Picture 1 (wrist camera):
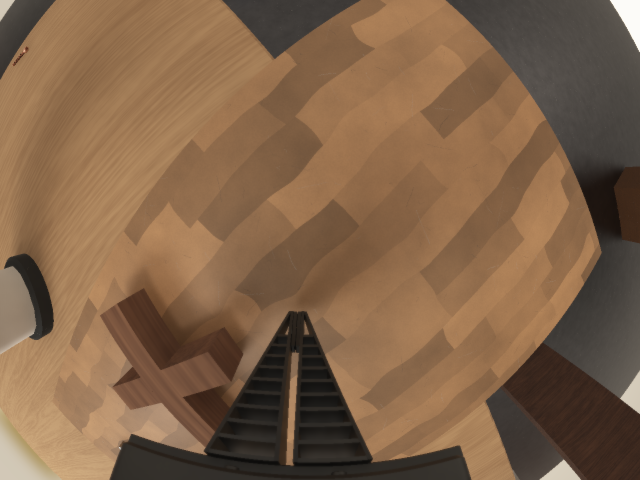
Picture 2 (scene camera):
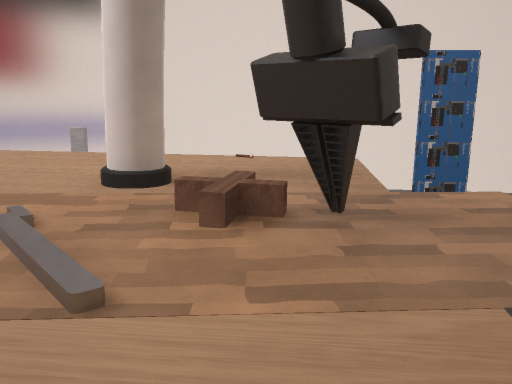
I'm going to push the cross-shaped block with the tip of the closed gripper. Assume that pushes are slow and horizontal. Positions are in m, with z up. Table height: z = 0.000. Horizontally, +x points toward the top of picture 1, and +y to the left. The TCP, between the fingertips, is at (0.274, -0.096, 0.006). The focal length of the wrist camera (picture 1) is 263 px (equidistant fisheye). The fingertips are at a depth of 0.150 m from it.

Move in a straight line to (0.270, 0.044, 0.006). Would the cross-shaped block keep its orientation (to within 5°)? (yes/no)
no

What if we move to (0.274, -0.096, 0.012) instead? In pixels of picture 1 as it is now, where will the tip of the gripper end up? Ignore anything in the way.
(297, 318)

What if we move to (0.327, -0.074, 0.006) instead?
(255, 225)

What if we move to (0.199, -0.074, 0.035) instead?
(264, 434)

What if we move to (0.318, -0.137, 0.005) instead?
(370, 240)

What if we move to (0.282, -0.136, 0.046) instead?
(381, 333)

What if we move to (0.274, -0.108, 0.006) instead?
(317, 314)
